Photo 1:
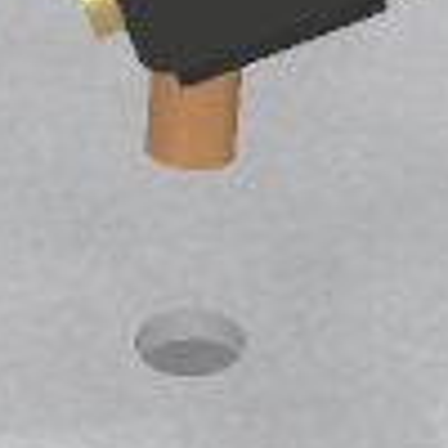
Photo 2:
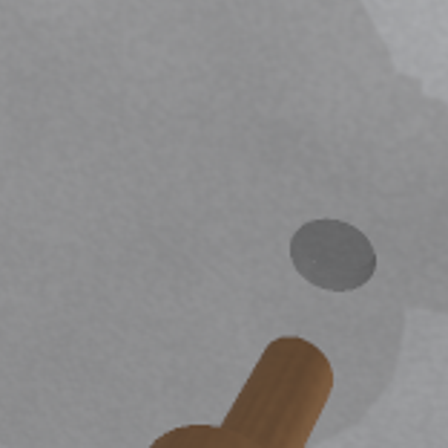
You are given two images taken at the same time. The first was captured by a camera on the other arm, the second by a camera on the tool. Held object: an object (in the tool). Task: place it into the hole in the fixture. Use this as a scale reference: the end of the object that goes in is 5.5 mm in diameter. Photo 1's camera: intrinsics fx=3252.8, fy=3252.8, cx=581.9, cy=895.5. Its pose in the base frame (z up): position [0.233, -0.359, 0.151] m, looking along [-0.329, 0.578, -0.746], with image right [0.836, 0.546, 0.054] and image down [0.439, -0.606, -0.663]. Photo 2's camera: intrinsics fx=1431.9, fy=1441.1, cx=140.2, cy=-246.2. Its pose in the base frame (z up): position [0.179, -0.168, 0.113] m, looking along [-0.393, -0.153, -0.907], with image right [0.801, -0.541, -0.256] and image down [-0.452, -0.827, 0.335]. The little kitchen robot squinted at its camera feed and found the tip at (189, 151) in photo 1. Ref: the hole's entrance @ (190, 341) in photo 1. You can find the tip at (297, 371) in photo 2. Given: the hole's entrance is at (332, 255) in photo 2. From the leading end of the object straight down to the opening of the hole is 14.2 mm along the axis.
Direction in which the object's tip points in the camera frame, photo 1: [-0.15, 0.79, 0.59]
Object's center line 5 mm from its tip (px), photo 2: (276, 411)
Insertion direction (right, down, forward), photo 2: [0.26, -0.33, 0.91]
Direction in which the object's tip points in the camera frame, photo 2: [0.39, -0.16, 0.91]
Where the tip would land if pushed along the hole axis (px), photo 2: (324, 246)
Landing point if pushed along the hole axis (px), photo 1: (197, 332)
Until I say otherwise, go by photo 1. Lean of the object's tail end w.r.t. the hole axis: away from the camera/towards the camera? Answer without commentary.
Away
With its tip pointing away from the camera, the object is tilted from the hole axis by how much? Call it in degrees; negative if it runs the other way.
-11
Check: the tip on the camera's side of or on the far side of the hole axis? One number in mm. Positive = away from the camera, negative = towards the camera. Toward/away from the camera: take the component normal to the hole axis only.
0.9
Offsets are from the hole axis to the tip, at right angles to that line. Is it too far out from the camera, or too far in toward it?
Too far out from the camera, 0.9 mm.
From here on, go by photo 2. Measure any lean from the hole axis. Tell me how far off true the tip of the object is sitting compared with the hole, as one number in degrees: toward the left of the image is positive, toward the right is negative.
-10°
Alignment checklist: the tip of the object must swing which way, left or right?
left
